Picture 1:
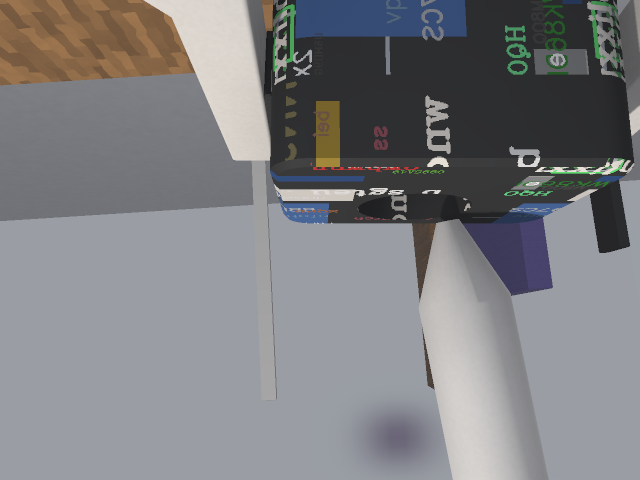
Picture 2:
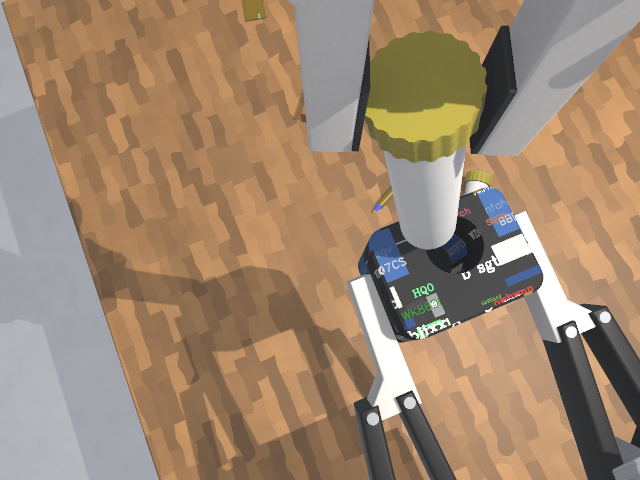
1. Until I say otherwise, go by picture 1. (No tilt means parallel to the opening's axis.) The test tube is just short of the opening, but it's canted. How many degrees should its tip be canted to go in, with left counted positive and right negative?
-9°
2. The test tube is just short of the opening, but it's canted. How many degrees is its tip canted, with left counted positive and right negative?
+9°
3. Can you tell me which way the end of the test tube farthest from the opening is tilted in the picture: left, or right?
Right
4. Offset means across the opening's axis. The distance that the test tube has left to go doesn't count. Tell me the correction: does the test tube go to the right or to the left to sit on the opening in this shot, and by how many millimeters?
To the left, 6.5 millimeters
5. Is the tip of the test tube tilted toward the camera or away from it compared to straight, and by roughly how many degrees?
Toward the camera, 10°
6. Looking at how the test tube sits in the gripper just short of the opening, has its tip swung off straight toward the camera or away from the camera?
Its tip has swung 10° toward the camera.
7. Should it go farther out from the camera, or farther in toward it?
Farther in toward the camera, 7.8 mm.
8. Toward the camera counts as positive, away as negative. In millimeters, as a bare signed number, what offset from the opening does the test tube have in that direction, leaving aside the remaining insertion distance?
-7.8
